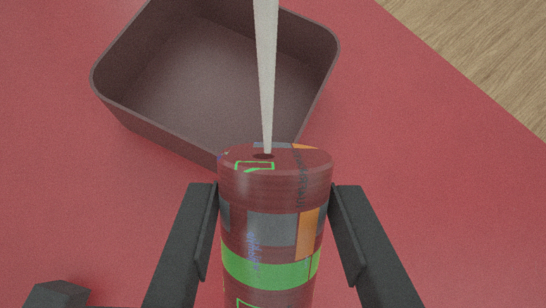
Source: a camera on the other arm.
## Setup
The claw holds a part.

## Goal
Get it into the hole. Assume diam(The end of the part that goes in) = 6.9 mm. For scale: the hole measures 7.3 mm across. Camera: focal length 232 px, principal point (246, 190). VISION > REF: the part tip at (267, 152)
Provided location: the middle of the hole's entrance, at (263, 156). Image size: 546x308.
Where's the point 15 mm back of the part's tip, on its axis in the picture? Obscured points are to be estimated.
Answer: (266, 71)

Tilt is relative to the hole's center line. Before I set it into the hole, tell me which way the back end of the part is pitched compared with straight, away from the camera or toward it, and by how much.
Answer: Toward the camera by 6°

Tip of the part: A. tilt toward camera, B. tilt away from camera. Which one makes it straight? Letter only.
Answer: A

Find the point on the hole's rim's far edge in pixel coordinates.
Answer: (263, 153)

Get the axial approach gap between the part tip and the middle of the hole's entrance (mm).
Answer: 7.7

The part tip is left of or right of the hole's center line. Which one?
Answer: Right

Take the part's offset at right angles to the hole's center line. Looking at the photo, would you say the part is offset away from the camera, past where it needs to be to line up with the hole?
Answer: No

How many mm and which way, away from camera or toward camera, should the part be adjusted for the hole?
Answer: 25.8 mm away from the camera.

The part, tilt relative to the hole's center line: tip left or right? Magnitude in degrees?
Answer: 3° right

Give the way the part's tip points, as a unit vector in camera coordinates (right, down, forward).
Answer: [0.05, 0.88, 0.48]

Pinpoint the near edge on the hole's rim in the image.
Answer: (263, 159)

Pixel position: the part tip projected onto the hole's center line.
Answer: (264, 132)
